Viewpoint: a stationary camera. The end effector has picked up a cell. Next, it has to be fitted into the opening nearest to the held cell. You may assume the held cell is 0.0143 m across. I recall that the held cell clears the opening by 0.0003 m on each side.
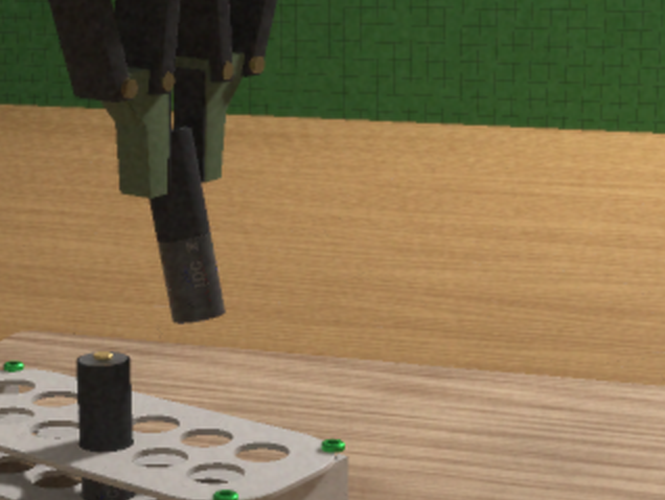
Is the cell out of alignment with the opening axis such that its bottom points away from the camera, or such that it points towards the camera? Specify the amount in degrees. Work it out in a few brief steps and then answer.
If it were straight, the cell would be seen about 75° from end-on
It's seen about 82° from end-on
Its back end leans 82 - 75 = 7° away from the camera, so its bottom points towards the camera
=> Towards, 7 degrees
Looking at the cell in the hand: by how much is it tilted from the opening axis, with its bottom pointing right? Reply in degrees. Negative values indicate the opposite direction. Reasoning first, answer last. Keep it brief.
Bottom at (199, 318)
30 mm back along its center line: (178, 206)
If it were straight, that would be at (196, 206)
The difference has a component of 18.9 px left
At about 3.84 px/mm, that's 18.9 / 3.84 = 4.9 mm
Its back end leans asin(4.9 / 30) = 9° that way, so its bottom points right
=> 9
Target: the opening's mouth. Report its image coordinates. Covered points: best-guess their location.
(205, 437)
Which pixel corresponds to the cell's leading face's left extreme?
(172, 323)
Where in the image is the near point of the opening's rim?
(206, 447)
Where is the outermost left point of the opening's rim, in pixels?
(178, 438)
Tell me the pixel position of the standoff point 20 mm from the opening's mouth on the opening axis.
(204, 366)
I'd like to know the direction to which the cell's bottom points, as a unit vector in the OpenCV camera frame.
[0.18, 0.97, 0.14]
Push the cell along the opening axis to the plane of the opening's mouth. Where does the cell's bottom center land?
(201, 435)
